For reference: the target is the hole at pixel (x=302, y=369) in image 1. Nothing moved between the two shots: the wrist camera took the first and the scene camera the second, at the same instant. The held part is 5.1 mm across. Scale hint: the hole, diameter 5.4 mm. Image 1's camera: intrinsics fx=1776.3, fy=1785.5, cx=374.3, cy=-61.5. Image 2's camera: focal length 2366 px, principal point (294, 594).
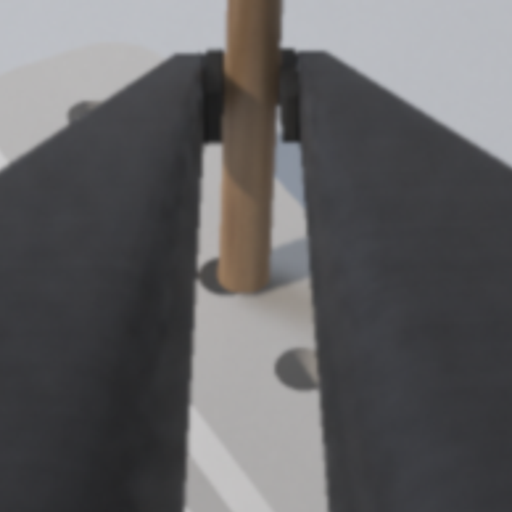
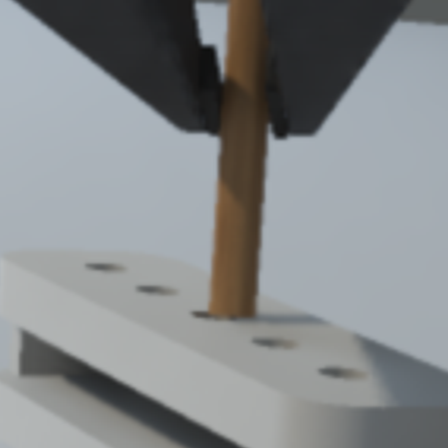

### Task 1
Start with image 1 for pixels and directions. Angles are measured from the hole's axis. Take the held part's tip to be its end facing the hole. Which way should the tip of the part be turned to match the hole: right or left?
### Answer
Left
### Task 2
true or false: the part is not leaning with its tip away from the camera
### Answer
true
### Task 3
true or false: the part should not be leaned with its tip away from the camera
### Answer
false
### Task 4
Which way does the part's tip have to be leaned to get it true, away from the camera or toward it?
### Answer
Away
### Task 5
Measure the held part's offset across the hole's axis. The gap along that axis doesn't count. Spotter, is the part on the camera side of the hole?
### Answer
No
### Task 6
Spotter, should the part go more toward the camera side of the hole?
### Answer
Yes
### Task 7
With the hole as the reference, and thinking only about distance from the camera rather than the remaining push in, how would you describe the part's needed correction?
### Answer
Closer to the camera
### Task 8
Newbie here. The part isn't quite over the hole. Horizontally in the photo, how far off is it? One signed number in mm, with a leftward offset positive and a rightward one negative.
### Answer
+6.5 mm
